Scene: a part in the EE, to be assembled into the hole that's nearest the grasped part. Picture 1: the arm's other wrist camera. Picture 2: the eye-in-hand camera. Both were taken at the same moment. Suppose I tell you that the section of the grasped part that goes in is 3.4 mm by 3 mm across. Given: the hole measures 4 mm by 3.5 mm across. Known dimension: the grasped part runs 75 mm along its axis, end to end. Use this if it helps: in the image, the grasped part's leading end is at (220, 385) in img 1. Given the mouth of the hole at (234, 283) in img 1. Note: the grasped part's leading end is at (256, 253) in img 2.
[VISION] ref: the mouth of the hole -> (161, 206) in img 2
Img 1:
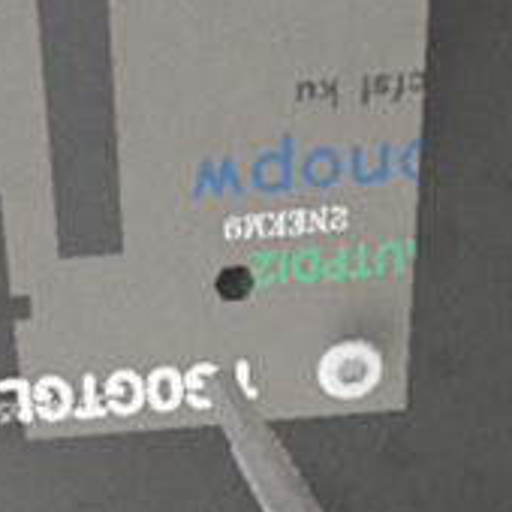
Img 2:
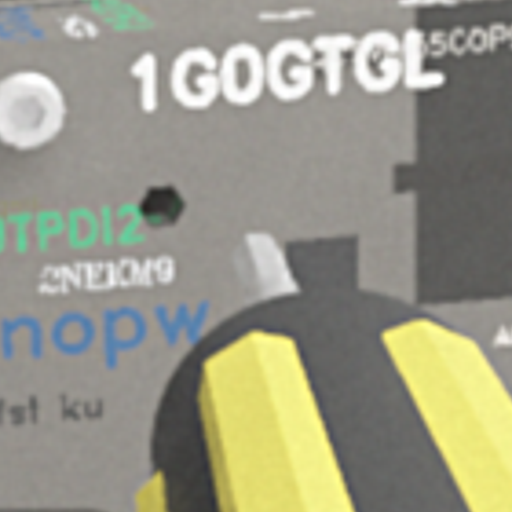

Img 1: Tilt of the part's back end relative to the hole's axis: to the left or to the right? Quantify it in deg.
right, 8°
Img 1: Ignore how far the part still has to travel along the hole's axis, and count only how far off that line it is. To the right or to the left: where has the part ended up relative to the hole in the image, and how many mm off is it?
To the left, 3 mm
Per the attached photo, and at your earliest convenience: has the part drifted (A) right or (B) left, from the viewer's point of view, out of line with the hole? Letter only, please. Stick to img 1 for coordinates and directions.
B
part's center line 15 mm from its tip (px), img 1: (272, 475)
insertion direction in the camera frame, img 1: [0.00, -0.57, 0.82]
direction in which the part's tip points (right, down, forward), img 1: [-0.15, -0.55, 0.82]
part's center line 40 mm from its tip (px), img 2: (334, 476)
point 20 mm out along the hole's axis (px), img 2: (218, 275)
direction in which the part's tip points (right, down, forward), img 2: [0.15, -0.28, 0.95]
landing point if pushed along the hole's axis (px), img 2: (200, 194)
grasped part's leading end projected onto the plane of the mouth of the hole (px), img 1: (199, 294)
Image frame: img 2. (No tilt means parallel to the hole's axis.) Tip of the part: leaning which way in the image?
Right
